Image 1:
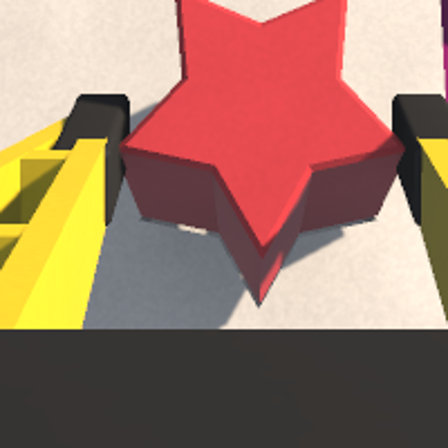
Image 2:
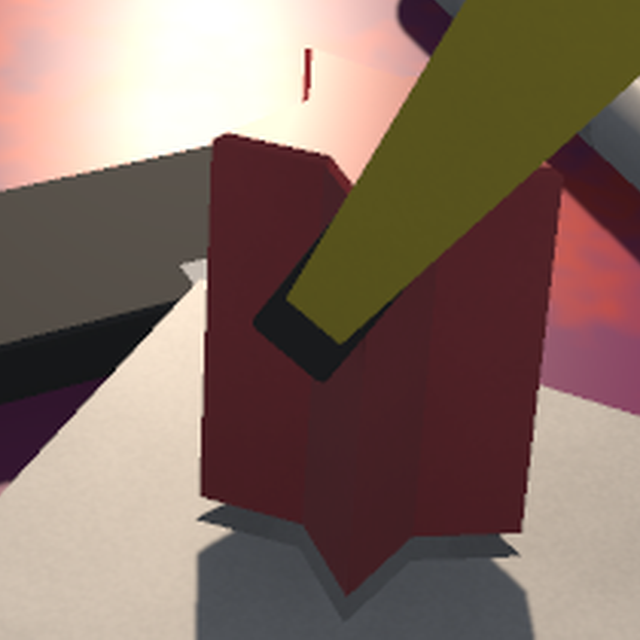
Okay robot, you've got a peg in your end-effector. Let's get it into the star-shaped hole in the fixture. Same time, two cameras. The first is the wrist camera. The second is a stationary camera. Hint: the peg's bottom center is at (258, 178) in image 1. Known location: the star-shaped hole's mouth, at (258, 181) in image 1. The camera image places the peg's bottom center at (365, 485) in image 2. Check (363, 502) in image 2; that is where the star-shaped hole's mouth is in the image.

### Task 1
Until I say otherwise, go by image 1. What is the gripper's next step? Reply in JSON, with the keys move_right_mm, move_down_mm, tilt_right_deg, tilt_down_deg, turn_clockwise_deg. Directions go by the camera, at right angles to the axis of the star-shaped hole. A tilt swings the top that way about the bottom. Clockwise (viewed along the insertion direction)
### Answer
{"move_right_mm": -0.1, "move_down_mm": 0.0, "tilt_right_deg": 0, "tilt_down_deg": 0, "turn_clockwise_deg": 0}
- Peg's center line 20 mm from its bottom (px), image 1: (260, 146)
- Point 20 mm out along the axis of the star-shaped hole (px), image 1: (259, 150)
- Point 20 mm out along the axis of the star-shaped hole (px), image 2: (375, 339)
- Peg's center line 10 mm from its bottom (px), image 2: (371, 405)
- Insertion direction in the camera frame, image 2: [-0.07, 0.90, 0.42]
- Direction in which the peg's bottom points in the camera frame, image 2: [-0.07, 0.90, 0.42]
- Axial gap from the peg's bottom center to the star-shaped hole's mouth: 2.1 mm
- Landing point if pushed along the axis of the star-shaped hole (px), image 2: (363, 501)
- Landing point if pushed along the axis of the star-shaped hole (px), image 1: (258, 181)
